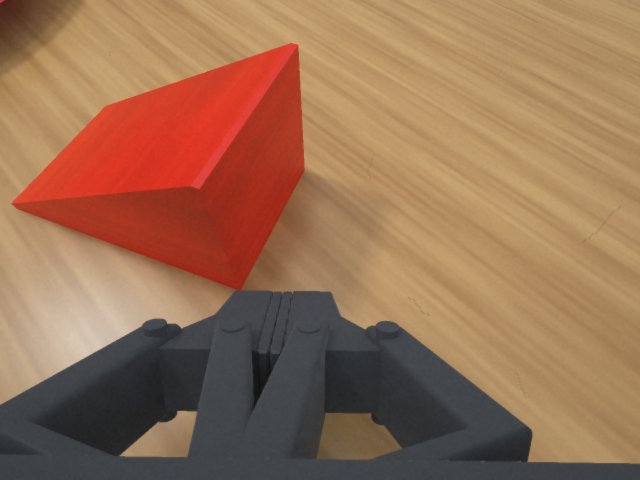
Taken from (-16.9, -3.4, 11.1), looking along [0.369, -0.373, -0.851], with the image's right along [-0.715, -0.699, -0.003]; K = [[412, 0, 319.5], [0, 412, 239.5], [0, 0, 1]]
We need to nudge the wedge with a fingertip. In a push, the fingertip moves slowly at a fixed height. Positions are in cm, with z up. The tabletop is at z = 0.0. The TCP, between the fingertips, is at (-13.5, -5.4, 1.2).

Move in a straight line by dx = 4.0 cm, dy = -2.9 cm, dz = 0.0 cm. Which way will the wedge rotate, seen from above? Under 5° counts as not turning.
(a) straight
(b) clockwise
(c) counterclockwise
c

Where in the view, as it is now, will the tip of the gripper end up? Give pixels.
(265, 169)

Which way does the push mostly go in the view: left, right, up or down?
up

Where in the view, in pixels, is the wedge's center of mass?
(182, 166)

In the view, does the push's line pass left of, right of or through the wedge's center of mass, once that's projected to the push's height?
Right of it
